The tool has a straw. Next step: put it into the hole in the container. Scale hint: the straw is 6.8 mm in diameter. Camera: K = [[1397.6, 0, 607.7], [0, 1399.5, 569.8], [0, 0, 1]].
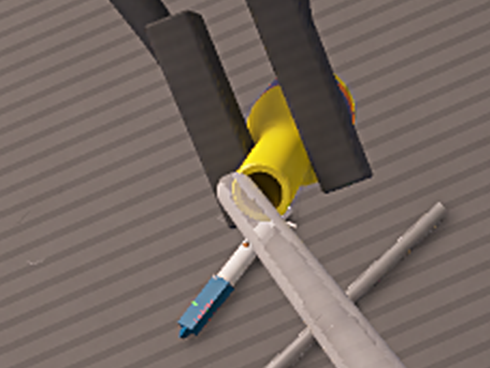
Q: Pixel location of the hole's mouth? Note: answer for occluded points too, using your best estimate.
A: (261, 192)

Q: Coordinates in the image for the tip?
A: (236, 192)

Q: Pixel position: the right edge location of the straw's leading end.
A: (256, 190)

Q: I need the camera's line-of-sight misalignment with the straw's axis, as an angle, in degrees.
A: 16°

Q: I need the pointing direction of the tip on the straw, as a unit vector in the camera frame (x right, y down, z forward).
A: [-0.39, -0.45, 0.80]

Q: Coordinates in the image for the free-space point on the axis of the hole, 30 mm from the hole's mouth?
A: (235, 236)

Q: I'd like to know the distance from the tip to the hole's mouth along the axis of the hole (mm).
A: 5 mm

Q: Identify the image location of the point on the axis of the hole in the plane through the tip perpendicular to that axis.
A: (257, 199)

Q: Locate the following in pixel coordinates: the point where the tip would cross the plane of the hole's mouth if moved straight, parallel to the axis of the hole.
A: (241, 185)

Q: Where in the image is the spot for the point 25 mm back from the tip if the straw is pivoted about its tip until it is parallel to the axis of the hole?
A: (212, 228)

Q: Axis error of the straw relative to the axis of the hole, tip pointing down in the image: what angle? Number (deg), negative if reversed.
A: -1
